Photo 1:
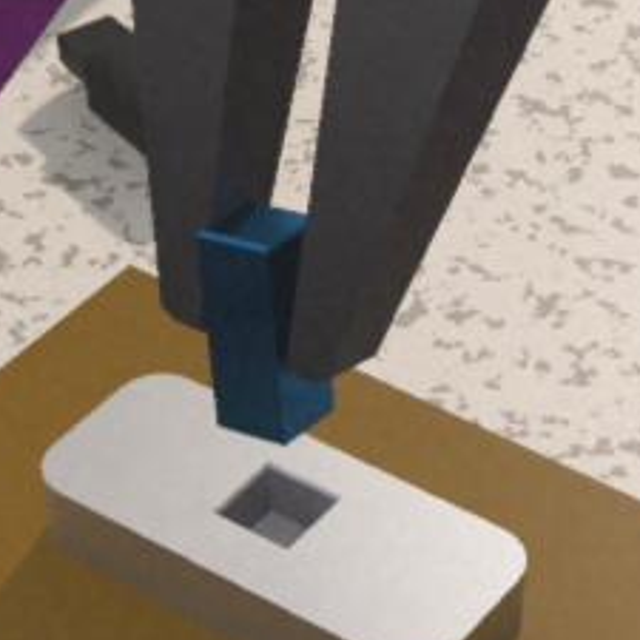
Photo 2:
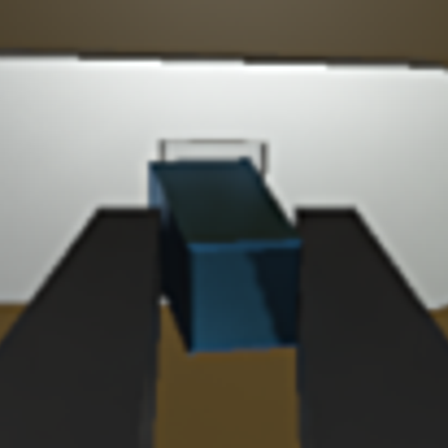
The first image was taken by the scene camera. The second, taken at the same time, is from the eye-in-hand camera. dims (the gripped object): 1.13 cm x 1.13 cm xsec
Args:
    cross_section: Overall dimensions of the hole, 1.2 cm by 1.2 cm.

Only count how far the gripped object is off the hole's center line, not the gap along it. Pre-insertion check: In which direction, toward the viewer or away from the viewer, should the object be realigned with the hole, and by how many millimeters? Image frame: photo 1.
Away from the viewer, 2.0 mm
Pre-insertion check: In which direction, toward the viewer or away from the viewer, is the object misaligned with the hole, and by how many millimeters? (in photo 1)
Toward the viewer, 2.0 mm
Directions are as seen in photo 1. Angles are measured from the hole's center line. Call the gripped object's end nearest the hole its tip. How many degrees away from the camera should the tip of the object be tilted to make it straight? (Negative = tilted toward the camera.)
13°
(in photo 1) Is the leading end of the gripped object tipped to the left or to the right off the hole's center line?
right
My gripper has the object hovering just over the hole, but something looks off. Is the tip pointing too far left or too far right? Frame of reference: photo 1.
Too far right.
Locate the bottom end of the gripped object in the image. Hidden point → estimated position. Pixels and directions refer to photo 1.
(276, 421)
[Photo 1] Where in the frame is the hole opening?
(277, 504)
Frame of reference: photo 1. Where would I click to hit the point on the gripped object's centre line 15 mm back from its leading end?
(266, 320)
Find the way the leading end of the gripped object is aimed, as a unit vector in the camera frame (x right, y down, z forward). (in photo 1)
[0.06, 0.83, 0.56]
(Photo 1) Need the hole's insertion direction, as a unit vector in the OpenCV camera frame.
[-0.01, 0.69, 0.72]
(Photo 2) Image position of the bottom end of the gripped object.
(198, 206)
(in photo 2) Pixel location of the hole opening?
(212, 192)
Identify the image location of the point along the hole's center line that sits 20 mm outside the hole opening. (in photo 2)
(210, 223)
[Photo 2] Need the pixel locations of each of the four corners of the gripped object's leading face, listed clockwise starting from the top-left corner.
(153, 164), (243, 160), (242, 246), (153, 250)
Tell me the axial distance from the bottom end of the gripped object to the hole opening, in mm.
17.2 mm
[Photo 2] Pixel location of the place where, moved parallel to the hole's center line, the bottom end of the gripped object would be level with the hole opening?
(200, 181)
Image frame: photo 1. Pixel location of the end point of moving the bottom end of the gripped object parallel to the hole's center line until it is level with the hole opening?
(279, 514)
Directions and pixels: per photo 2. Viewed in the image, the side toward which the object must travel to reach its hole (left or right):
Right
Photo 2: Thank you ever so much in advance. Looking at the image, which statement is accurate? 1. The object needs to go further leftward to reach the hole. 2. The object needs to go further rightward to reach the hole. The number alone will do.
2
